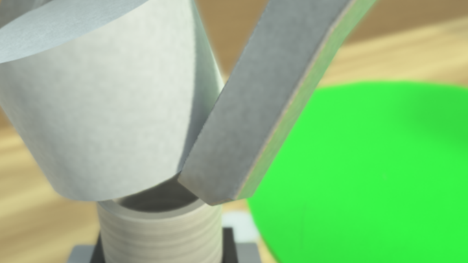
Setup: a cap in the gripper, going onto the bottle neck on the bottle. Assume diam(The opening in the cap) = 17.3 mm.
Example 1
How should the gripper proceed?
Swing the cap's rear end 18° right and 4° closer to the camera, pivoting on its leading end. Shift the cap 1.6 mm right and 1.6 mm farther from the camera. Then push it straight on.
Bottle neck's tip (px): [157, 178]
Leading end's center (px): [139, 139]
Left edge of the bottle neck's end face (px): [92, 184]
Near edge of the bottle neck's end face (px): [162, 220]
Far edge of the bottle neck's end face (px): [154, 143]
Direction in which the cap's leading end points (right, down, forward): [0.34, 0.78, 0.52]
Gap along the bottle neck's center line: 6.7 mm
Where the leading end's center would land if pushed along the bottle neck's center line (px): [144, 187]
